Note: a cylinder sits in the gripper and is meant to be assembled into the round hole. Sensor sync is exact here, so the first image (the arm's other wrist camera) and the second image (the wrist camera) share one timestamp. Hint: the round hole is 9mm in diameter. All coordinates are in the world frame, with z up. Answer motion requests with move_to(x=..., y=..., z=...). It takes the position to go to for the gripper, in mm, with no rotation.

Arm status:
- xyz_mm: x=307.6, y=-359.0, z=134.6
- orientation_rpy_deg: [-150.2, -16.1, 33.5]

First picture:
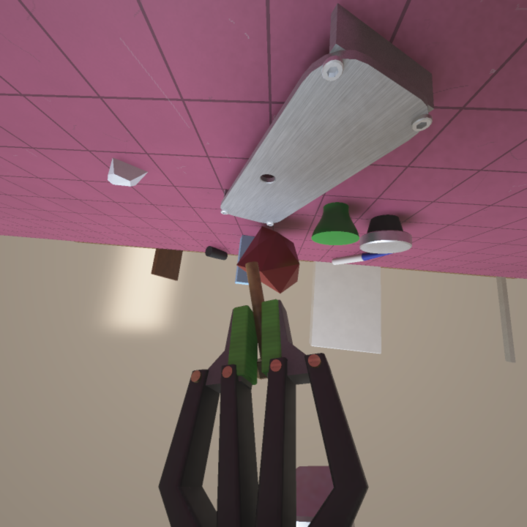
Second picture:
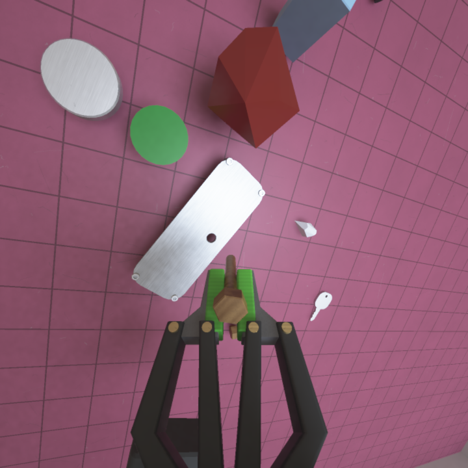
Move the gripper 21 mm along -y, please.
move_to(x=307.6, y=-380.0, z=134.6)
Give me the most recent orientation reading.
[-150.2, -16.1, 33.5]
